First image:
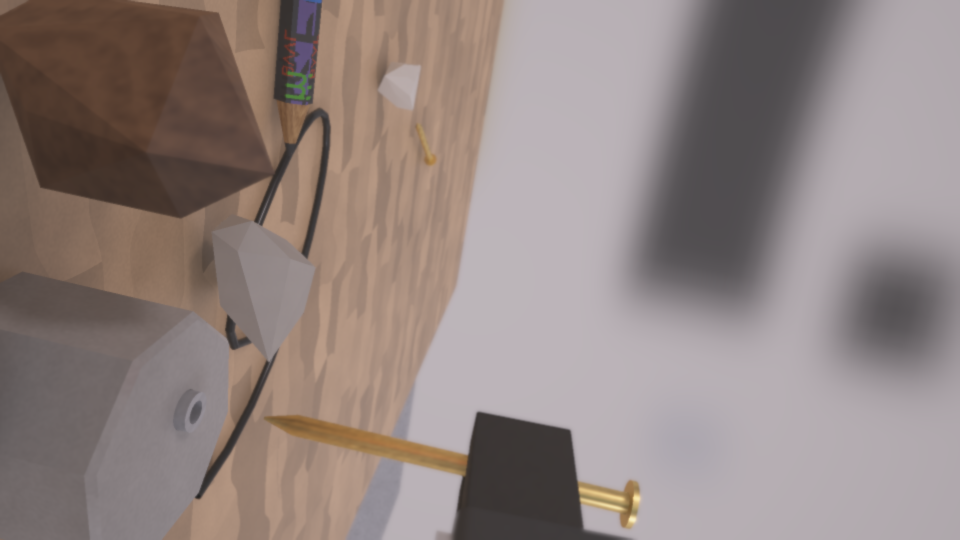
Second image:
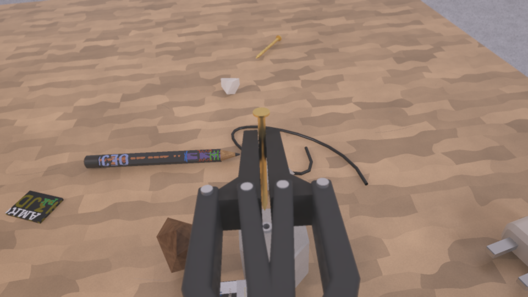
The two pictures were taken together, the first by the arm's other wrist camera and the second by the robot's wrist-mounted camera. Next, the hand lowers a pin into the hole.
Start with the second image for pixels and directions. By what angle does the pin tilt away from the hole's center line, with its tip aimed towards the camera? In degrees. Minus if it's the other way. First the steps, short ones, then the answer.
If it were straight, the pin would be seen about 42° from end-on
It's seen about 45° from end-on
Its rear end leans 45 - 42 = 3° further from the camera, so its tip points nearer to the camera
Answer: 3
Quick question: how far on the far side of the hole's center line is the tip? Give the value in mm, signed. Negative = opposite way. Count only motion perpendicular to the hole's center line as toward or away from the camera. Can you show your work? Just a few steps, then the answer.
The second image: tip at (264, 210), hole at (266, 226)
The first image: tip at (264, 417), hole at (195, 412)
Let g be the gap along the axis, d the offset away from the second image's camera, and s the offset to the right in the second image
s ≈ -0.2 mm
In the second image it looks 8.7 mm out along the axis: 0.64 g + 0.77 d = 8.7
In the first image it looks 10.5 mm out along the axis: 0.92 g + 0.3 d + 0.25 s = 10.5
Solving: g = 10.7 mm, d = 2.4 mm
Answer: 2.4
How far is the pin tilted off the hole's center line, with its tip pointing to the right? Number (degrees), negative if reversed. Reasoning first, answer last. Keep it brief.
Tip at (264, 210)
50 mm back along its center line: (262, 134)
If it were straight, that would be at (258, 138)
The difference has a component of 3.6 px to the right
At about 2.13 px/mm, that's 3.6 / 2.13 = 1.7 mm
Its rear end leans asin(1.7 / 50) = 2° that way, so its tip points to the left
Answer: -2
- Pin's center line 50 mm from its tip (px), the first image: (558, 487)
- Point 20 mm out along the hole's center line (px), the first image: (312, 440)
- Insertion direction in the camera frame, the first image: [-0.97, -0.22, 0.07]
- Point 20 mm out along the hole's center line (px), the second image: (264, 201)
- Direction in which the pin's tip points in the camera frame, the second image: [0.03, 0.80, 0.59]
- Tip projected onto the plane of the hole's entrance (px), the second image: (265, 222)
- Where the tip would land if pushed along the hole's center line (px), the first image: (203, 403)
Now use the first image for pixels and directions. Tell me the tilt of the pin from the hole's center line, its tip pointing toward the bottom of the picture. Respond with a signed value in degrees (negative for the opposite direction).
0
